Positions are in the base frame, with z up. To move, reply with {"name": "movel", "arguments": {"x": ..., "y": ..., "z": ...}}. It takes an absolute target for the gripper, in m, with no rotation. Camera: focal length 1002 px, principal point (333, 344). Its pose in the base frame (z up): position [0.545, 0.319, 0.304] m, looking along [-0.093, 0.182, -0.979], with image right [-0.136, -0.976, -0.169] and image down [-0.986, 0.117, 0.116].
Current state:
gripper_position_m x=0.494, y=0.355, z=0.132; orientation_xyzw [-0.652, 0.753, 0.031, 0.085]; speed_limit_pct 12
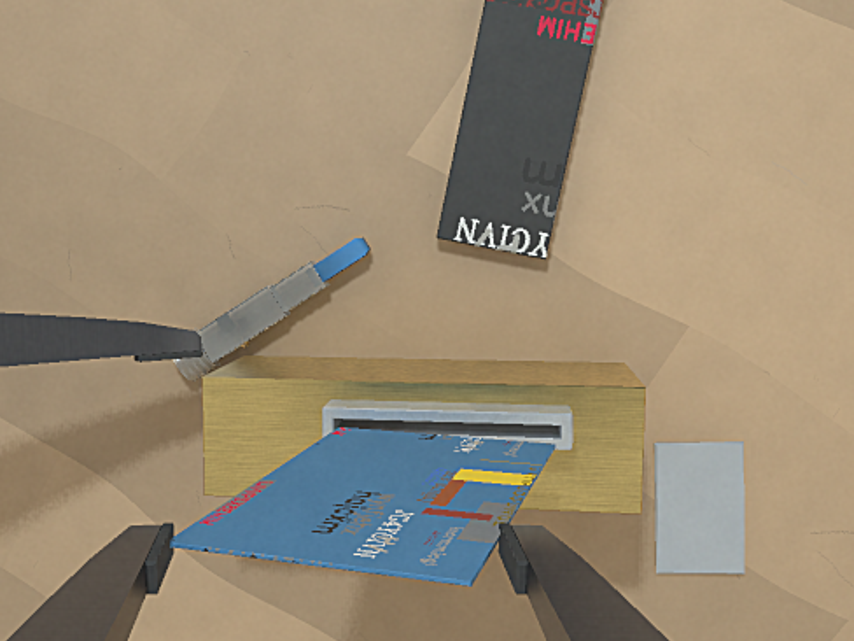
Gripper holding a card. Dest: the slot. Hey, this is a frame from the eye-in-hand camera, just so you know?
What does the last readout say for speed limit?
12%
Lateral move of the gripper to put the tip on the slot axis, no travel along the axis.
{"name": "movel", "arguments": {"x": 0.495, "y": 0.355, "z": 0.132}}
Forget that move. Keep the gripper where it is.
{"name": "movel", "arguments": {"x": 0.494, "y": 0.355, "z": 0.132}}
